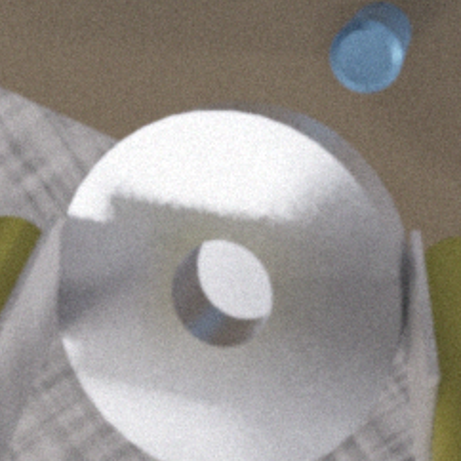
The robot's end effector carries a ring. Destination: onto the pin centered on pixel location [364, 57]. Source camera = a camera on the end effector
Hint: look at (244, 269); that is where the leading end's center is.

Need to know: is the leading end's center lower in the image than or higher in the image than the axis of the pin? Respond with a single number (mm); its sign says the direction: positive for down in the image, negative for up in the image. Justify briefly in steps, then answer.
Leading end at (244, 269), pin at (364, 57)
Gap along the axis ≈ 34.7 mm
Pushed straight on, it lands at (291, 188)
Its miss has a component of 133.0 px down in the image
Scale that way ≈ 6.23 px/mm
Offset = 133.0 / 6.23 = 21.3 mm
Answer: 21.3

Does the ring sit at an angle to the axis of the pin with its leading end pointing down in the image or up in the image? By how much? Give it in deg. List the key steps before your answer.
Leading end at (244, 269)
10 mm back along its center line: (218, 296)
If it were straight, that would be at (225, 301)
The difference has a component of 5.0 px up in the image
At about 8.63 px/mm, that's 5.0 / 8.63 = 0.6 mm
Its tail end leans asin(0.6 / 10) = 3° that way, so its leading end points down in the image
Answer: down, 3 deg

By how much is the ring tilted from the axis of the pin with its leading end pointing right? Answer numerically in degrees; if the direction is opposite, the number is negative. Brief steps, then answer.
Leading end at (244, 269)
10 mm back along its center line: (218, 296)
If it were straight, that would be at (225, 301)
The difference has a component of 6.7 px left
At about 8.55 px/mm, that's 6.7 / 8.55 = 0.8 mm
Its tail end leans asin(0.8 / 10) = 5° that way, so its leading end points right
Answer: 5
